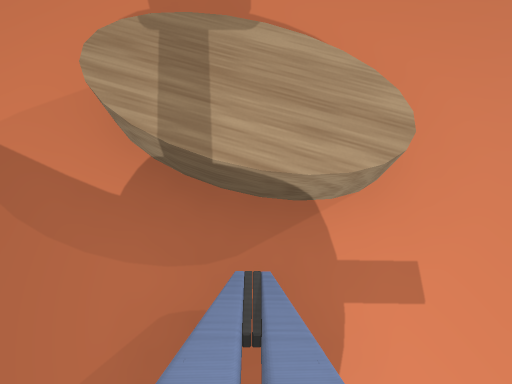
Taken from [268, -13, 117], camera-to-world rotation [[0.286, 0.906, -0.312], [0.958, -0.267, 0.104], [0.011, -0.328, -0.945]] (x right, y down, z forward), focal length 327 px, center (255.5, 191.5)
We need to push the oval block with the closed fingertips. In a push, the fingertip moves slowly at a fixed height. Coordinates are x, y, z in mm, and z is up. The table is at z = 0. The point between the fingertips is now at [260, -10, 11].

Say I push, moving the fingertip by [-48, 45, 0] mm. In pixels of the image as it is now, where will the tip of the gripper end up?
[332, 115]

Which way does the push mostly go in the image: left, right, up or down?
up

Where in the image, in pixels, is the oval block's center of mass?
[243, 107]

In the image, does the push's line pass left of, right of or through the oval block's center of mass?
Right of it

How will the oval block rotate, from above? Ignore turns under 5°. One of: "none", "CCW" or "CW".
CCW
